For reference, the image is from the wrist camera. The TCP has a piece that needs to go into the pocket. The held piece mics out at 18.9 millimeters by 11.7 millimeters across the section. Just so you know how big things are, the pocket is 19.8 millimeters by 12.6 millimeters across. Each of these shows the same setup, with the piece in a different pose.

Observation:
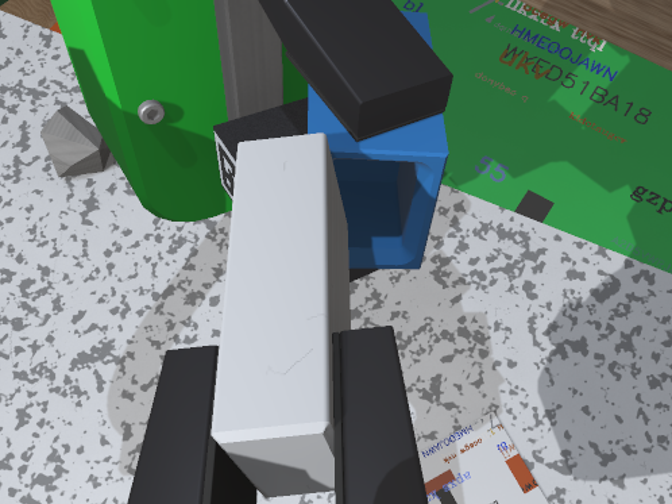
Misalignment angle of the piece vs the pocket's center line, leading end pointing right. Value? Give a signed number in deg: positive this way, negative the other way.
0
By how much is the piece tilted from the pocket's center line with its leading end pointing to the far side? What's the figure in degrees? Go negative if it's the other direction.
0
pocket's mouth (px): (371, 217)
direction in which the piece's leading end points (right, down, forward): [-0.08, -0.84, 0.54]
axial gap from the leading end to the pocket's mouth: 0.2 mm

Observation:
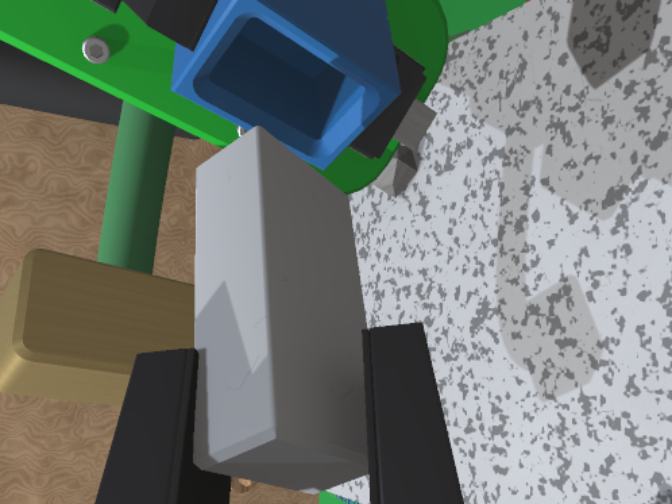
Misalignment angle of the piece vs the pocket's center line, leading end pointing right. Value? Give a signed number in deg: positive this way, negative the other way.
-2
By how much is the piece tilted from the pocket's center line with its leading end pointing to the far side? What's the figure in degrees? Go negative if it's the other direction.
-1
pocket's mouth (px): (289, 93)
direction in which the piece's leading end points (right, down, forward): [-0.16, -0.85, 0.50]
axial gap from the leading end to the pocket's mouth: 12.4 mm

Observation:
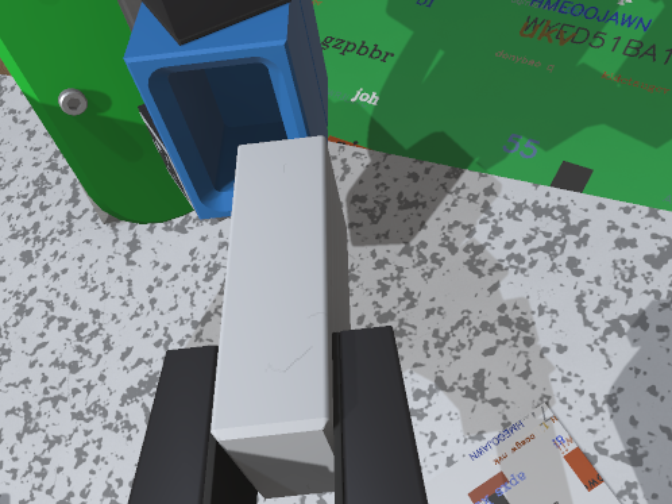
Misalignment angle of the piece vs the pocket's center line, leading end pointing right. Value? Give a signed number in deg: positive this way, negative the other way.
-1
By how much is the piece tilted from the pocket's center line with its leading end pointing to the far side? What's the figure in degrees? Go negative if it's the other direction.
-2
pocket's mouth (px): (237, 142)
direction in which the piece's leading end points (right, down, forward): [-0.08, -0.83, 0.55]
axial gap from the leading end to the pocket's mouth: 0.6 mm

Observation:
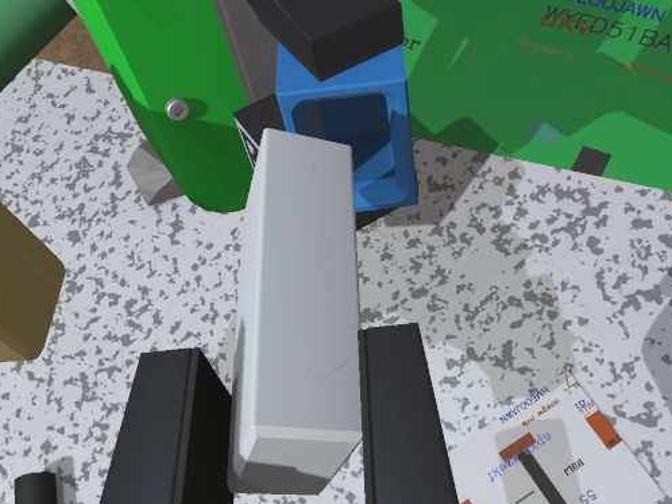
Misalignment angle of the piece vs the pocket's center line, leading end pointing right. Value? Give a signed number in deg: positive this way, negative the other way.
0
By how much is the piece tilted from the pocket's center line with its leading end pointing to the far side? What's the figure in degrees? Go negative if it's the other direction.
-2
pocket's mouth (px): (354, 156)
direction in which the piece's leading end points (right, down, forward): [-0.08, -0.85, 0.52]
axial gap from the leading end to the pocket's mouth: 13.3 mm

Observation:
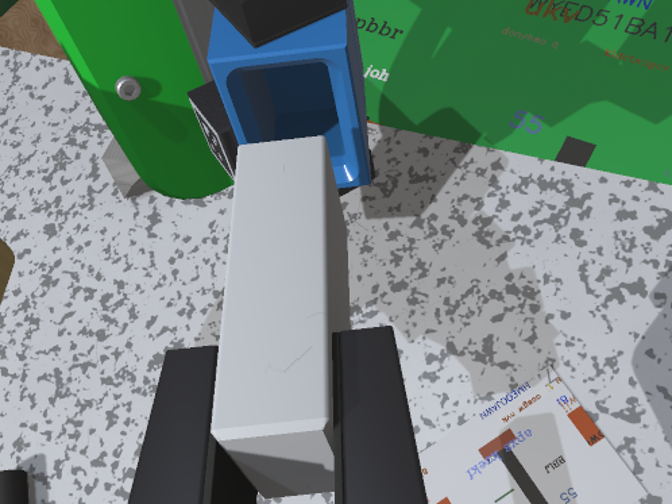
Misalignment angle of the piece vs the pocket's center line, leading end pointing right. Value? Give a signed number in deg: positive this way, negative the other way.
0
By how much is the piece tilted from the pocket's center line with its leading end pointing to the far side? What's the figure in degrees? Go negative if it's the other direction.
0
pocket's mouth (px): (298, 130)
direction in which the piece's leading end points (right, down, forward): [-0.08, -0.83, 0.55]
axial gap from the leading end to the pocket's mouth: 12.4 mm

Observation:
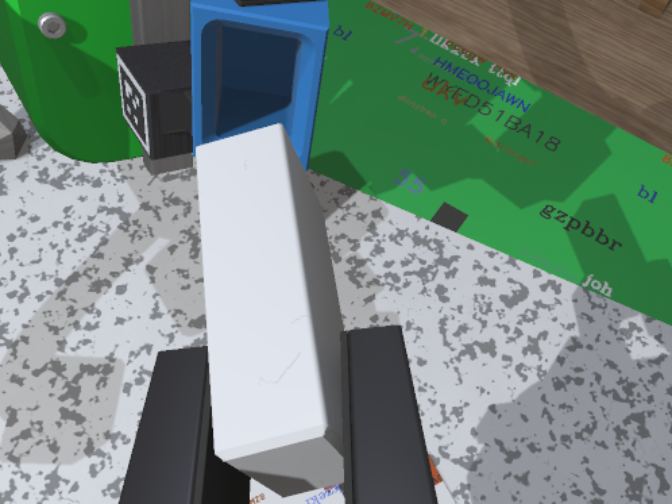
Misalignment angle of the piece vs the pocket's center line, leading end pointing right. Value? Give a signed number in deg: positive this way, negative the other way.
-8
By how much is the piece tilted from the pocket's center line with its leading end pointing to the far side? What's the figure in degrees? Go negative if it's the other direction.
-8
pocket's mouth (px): (256, 98)
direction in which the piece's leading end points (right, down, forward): [-0.20, -0.86, 0.47]
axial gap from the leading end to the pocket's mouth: 20.0 mm

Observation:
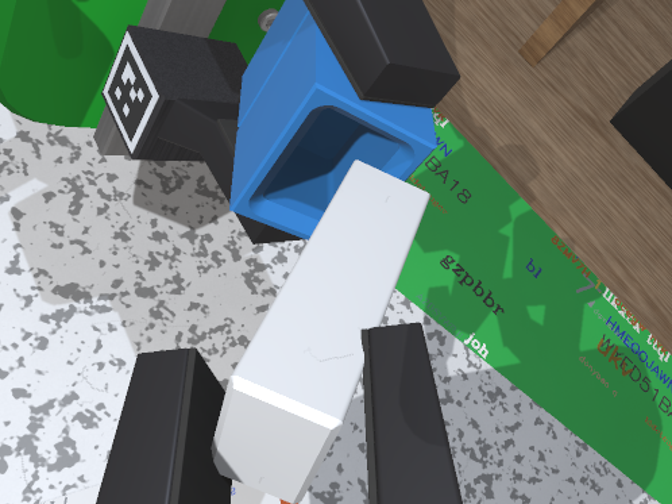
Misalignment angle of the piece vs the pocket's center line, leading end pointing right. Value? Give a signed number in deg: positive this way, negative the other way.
18
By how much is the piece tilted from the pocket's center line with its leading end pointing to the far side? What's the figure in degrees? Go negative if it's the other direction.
11
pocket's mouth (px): (329, 181)
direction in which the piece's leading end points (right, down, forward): [0.23, -0.68, 0.70]
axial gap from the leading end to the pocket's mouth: 3.7 mm

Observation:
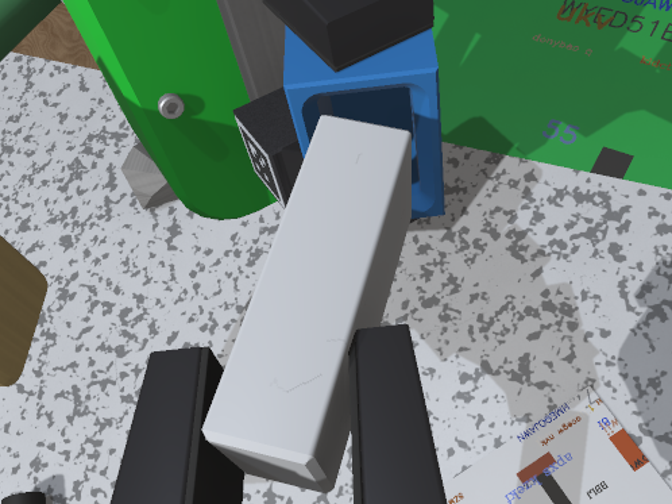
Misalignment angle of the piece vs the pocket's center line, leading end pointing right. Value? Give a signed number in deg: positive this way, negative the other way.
18
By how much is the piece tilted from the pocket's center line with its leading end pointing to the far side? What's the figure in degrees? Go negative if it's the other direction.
-10
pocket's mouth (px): (373, 159)
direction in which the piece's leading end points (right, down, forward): [0.23, -0.89, 0.39]
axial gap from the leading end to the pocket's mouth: 3.2 mm
